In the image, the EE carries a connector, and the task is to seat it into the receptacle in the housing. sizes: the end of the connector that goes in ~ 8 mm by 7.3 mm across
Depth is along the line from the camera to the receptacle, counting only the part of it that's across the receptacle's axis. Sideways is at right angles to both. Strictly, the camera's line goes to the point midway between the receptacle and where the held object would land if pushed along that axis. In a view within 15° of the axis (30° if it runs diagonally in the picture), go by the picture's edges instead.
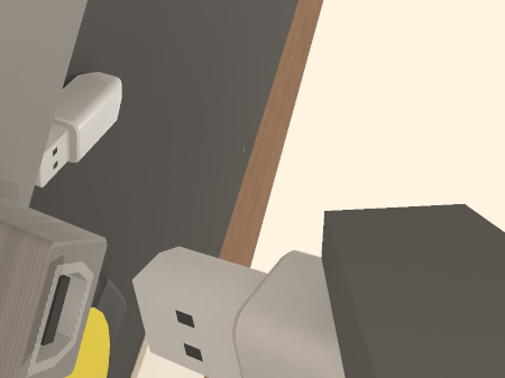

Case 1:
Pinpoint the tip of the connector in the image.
(161, 292)
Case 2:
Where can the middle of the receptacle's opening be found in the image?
(64, 314)
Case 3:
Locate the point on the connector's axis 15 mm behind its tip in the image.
(304, 343)
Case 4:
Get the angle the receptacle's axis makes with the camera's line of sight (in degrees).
68.2°
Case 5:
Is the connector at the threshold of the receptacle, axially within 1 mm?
No
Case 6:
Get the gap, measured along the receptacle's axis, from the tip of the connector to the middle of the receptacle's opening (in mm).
8.4 mm
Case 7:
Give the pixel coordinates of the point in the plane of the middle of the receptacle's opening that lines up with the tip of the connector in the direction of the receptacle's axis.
(86, 260)
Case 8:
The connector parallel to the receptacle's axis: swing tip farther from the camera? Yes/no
No
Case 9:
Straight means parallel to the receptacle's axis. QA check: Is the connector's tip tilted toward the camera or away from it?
The tip is tilted 18.3° away from the camera.
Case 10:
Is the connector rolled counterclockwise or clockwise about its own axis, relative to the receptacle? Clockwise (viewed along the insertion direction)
Counterclockwise
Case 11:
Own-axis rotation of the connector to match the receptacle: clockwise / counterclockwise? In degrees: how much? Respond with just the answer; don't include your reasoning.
Clockwise, 35.9°
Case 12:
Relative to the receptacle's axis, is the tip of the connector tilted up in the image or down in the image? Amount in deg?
Down, 1.7°
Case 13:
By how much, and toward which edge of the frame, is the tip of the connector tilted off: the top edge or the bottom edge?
1.7° toward the bottom edge
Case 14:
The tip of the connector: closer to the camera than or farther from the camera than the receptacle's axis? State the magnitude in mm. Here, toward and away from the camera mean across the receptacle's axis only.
Farther, 0.8 mm
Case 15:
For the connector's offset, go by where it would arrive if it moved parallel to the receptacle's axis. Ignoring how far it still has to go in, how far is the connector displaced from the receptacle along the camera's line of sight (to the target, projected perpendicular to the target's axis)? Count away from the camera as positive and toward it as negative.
+0.8 mm
